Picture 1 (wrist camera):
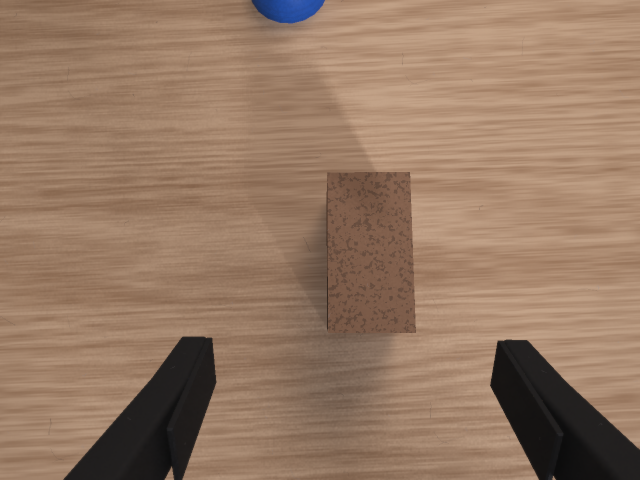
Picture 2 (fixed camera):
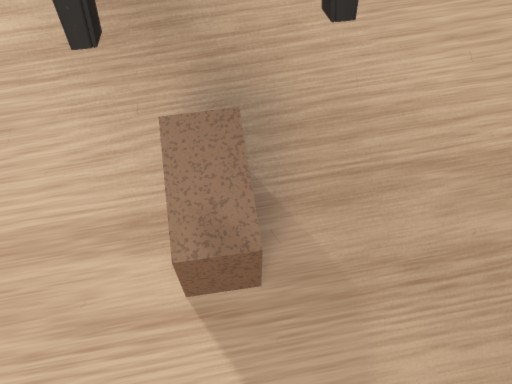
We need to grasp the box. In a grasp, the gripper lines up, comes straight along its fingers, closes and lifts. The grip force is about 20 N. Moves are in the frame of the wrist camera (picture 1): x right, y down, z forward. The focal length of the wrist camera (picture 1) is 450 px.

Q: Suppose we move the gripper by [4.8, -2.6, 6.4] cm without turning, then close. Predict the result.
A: A finger hits the box on the way in.
